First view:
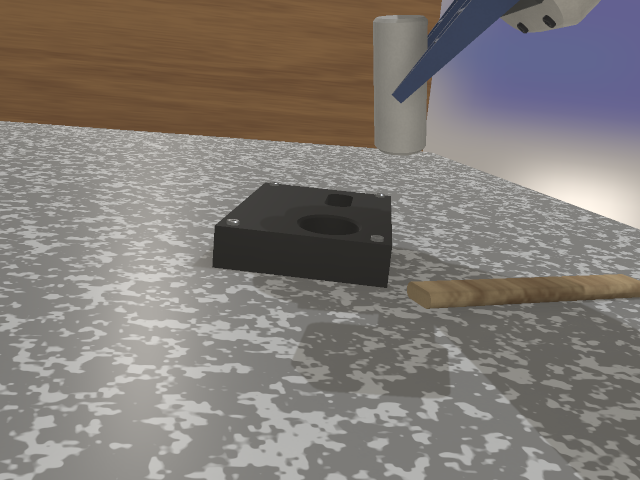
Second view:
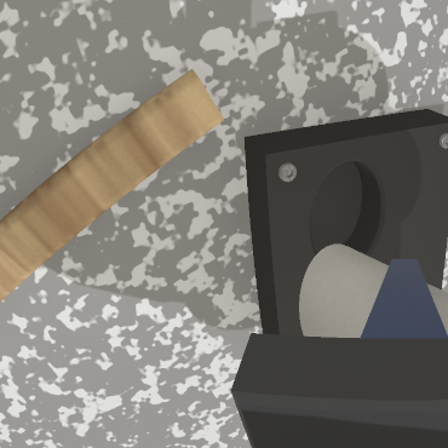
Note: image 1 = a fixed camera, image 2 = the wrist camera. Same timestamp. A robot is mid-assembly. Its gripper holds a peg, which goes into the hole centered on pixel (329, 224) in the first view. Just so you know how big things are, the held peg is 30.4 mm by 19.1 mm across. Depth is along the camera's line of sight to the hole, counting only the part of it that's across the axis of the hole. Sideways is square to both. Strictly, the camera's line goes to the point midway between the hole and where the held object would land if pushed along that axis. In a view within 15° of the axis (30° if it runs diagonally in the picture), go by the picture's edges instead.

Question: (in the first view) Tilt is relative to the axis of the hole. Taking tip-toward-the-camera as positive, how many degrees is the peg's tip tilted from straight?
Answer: -7 degrees
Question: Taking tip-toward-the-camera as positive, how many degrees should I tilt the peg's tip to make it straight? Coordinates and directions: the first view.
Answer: 7 degrees
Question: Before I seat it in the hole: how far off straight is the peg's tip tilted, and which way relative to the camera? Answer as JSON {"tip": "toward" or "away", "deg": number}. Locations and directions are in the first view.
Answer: {"tip": "away", "deg": 7}
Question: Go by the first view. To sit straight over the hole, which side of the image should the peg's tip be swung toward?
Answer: Left
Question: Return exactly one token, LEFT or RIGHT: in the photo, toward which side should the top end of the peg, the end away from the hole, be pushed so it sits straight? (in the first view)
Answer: RIGHT
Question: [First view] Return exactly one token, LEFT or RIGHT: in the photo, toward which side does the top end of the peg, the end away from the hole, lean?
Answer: LEFT
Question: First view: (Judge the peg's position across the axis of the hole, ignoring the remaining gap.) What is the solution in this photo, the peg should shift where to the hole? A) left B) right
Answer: A
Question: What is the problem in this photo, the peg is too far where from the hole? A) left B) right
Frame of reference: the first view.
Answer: B
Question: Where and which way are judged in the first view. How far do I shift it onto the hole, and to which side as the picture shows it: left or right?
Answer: 23.5 mm to the left
